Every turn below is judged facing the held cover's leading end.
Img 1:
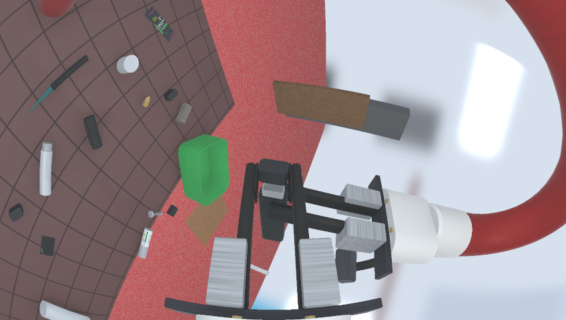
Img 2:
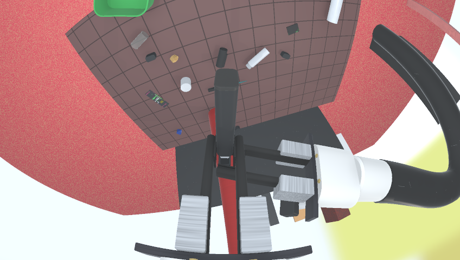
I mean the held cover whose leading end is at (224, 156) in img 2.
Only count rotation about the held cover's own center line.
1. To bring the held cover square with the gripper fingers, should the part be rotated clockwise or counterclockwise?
clockwise

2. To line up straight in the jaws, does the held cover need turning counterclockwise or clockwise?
clockwise
